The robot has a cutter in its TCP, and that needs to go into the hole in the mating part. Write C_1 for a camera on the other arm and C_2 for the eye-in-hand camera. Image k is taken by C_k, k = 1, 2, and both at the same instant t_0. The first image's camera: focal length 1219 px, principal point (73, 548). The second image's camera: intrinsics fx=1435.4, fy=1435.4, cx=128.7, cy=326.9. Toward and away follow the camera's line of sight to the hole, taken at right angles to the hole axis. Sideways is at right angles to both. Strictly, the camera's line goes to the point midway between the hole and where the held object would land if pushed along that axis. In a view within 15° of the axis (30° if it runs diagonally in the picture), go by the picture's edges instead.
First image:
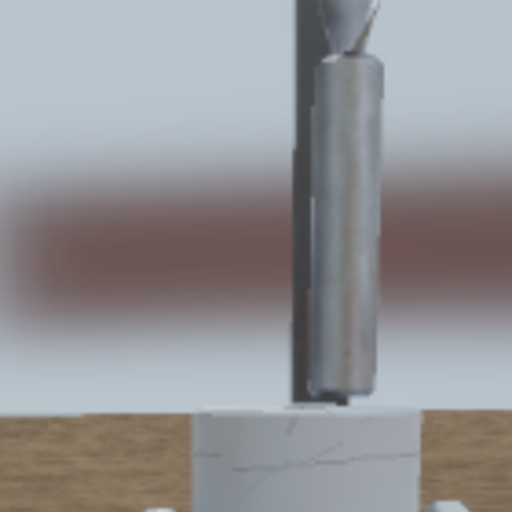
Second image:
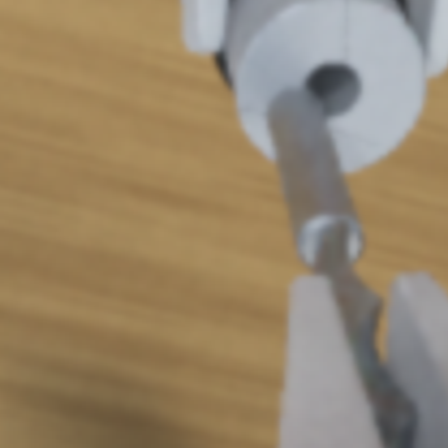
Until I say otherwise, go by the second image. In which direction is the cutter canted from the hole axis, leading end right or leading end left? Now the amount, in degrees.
right, 1°
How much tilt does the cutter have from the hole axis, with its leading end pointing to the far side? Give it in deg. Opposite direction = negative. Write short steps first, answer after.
Leading end at (293, 111)
50 mm back along its center line: (367, 377)
If it were straight, that would be at (371, 365)
The difference has a component of 11.0 px to the far side
At about 11.0 px/mm, that's 11.0 / 11.0 = 1.0 mm
Its tail end leans asin(1.0 / 50) = 1° that way, so its leading end points to the near side
So: -1
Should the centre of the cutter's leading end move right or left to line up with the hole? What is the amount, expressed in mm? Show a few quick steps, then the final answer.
Leading end at (293, 111), hole at (332, 90)
Gap along the axis ≈ 0.9 mm
Pushed straight in, it lands at (292, 108)
Its miss has a component of 43.2 px left
Scale that way ≈ 9.62 px/mm
Offset = 43.2 / 9.62 = 4.5 mm
So: right, 4.5 mm
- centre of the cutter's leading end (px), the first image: (341, 397)
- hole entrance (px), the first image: (305, 407)
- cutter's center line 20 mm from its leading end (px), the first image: (346, 172)
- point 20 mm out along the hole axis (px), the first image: (310, 176)
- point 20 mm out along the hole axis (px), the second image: (362, 169)
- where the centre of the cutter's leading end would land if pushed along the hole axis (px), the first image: (341, 406)
